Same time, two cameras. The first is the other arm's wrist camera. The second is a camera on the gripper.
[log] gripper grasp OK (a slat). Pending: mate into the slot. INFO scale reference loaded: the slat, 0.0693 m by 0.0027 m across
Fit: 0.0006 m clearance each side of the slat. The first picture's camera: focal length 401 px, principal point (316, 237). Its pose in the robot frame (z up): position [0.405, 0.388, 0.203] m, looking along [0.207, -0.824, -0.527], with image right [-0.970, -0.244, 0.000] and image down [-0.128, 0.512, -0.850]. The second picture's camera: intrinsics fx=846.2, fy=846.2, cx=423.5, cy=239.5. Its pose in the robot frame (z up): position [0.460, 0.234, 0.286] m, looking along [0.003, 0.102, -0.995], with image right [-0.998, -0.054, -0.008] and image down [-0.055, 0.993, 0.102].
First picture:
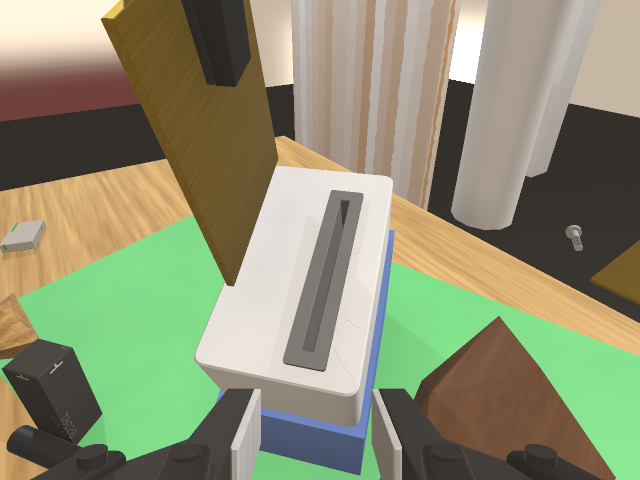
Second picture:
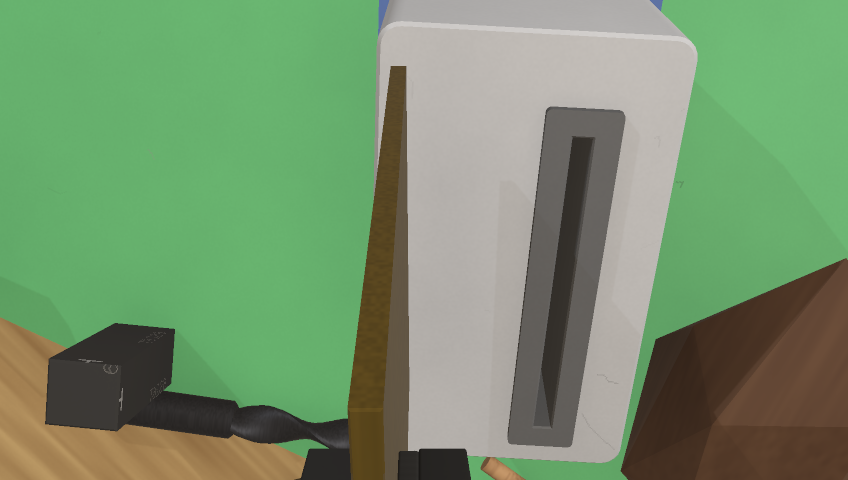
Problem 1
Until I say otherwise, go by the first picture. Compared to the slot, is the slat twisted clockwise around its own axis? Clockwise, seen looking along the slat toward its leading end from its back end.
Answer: No
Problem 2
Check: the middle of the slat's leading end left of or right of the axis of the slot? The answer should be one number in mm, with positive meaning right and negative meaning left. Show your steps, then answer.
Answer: Leading end at (255, 214), slot at (328, 265)
Gap along the axis ≈ 7.4 mm
Pushed straight in, it lands at (259, 226)
Its miss has a component of 58.1 px left
Scale that way ≈ 2.42 px/mm
Offset = 58.1 / 2.42 = 24.0 mm
Answer: -24.0
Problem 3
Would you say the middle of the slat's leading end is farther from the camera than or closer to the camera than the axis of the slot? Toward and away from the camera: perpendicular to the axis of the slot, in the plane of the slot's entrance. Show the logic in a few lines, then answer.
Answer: The first picture: leading end at (255, 214), slot at (328, 265)
The second picture: leading end at (400, 240), slot at (560, 296)
Let g be the gap along the axis, d the offset away from the first picture's camera, and s the offset to the right in the first picture
s ≈ -24.0 mm
In the first picture it looks 24.7 mm out along the axis: 0.55 g + 0.83 d + 0.11 s = 24.7
In the second picture it looks -17.0 mm out along the axis: 0.53 g - 0.84 d - 0.12 s = -17.0
Solving: g = 7.2 mm, d = 28.2 mm
Answer: Farther
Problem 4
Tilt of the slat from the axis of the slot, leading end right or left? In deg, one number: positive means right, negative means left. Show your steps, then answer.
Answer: Leading end at (255, 214)
50 mm back along its center line: (227, 113)
If it were straight, that would be at (223, 113)
The difference has a component of 4.0 px right
At about 3.15 px/mm, that's 4.0 / 3.15 = 1.3 mm
Its back end leans asin(1.3 / 50) = 1° that way, so its leading end points left
Answer: -1
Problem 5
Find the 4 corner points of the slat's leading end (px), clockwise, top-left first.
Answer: (272, 158), (278, 159), (234, 286), (227, 285)
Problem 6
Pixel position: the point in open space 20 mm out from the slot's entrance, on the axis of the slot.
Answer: (324, 235)
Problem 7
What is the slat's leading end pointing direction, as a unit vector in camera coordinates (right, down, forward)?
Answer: [0.06, 0.60, 0.80]
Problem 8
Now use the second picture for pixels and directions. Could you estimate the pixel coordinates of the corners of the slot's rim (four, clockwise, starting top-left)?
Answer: (572, 138), (593, 139), (550, 427), (533, 426)
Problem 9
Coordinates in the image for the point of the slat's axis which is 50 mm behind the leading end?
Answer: (392, 401)
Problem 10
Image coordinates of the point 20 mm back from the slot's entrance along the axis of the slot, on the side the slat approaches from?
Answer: (572, 350)
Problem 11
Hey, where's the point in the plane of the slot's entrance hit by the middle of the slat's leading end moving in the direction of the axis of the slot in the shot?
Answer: (402, 223)
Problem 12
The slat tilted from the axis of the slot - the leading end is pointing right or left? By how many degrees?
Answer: Left, 2°
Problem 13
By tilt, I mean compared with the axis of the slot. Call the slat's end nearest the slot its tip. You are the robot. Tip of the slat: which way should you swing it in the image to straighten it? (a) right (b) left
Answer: a
